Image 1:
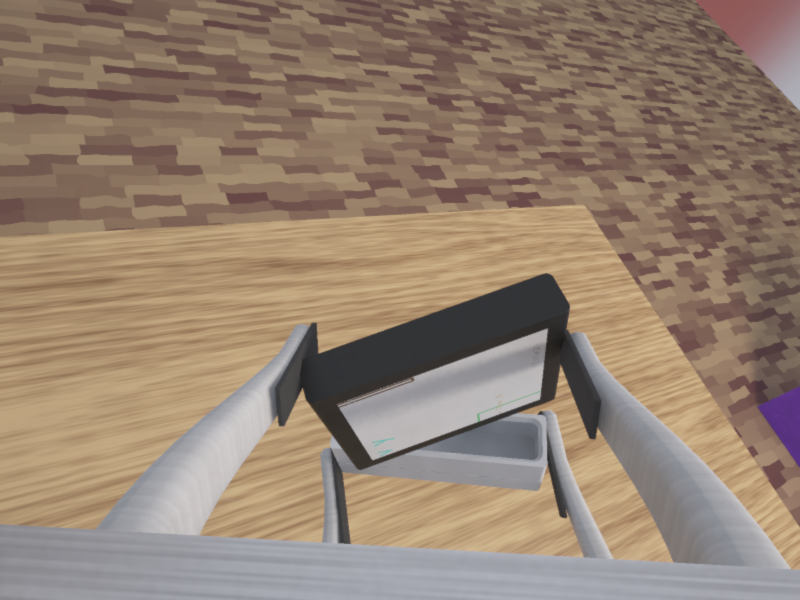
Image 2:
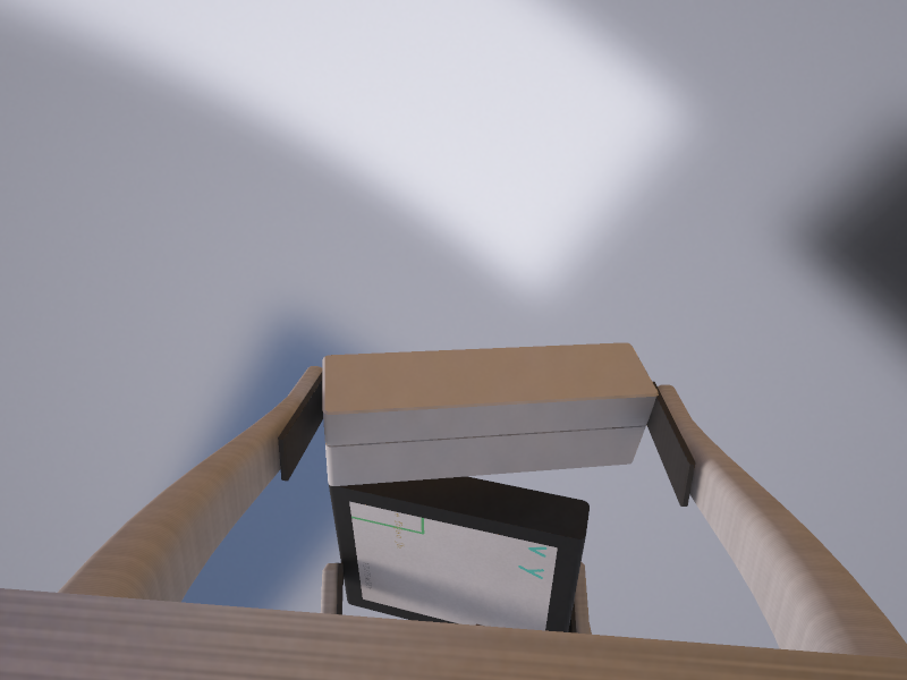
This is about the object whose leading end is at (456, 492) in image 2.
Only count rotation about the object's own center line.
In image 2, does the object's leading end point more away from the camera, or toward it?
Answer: Toward
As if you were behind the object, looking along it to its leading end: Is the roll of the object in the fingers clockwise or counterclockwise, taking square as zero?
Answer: Counterclockwise
